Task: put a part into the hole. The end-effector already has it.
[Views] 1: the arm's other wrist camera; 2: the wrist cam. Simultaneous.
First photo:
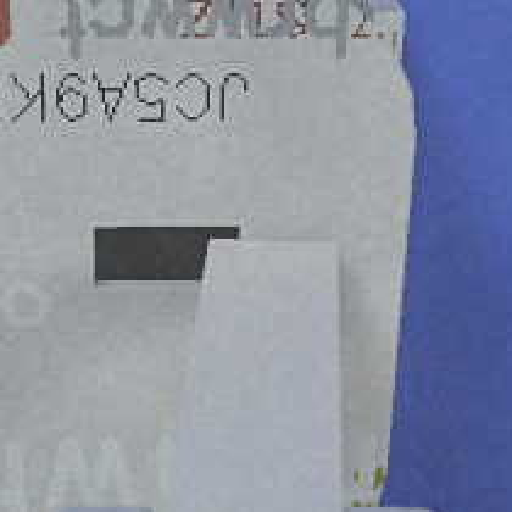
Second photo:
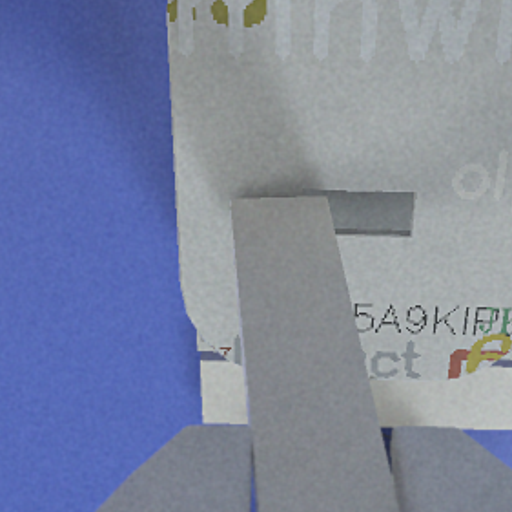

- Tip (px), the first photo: [272, 262]
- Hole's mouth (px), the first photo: [166, 257]
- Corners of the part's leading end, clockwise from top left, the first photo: [209, 238], [337, 243], [334, 285], [208, 281]
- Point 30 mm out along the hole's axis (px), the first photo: [176, 386]
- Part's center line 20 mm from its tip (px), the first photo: [266, 342]
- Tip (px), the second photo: [278, 213]
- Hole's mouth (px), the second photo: [358, 213]
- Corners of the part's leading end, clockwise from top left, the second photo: [229, 198], [326, 196], [325, 227], [230, 229]
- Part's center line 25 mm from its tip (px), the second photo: [293, 309]
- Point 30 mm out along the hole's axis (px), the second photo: [362, 331]
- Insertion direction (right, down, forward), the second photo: [0.03, -0.63, 0.78]
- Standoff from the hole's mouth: 0.9 mm
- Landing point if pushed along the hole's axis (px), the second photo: [278, 210]
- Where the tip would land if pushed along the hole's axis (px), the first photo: [271, 259]
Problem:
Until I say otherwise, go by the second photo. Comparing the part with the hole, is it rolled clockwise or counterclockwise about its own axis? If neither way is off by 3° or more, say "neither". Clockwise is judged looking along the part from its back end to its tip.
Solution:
neither
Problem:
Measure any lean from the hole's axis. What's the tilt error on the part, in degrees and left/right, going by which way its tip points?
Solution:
6° left
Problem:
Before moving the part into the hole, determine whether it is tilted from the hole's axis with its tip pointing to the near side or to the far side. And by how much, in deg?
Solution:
0°
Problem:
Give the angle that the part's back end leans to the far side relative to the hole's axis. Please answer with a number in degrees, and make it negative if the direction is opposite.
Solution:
0
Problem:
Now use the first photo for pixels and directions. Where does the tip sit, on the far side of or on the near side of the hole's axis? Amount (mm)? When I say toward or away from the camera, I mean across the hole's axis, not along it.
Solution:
Far side, 1.9 mm
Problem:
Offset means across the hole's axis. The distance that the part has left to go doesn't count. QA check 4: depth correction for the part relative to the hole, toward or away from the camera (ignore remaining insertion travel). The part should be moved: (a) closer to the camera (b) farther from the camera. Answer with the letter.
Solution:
a
